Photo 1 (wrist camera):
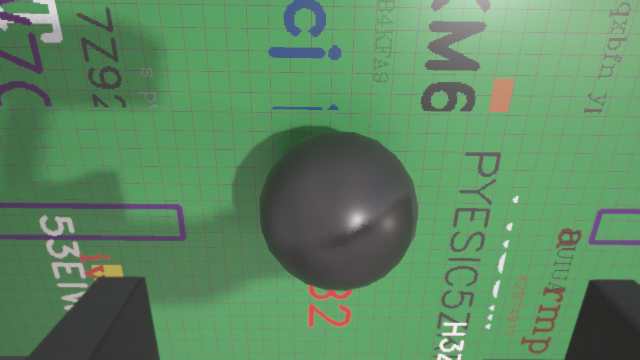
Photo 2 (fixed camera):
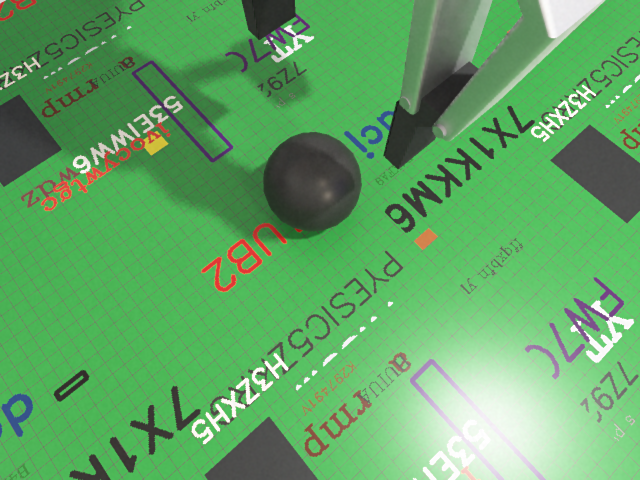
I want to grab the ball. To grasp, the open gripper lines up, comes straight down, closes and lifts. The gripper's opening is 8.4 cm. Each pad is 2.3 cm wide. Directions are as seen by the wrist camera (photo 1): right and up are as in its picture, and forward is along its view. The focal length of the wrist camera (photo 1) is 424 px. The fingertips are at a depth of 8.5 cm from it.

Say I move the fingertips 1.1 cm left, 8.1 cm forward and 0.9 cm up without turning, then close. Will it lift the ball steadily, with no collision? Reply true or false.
true

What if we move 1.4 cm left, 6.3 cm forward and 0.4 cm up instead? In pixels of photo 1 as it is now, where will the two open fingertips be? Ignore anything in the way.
(185, 249) and (427, 251)
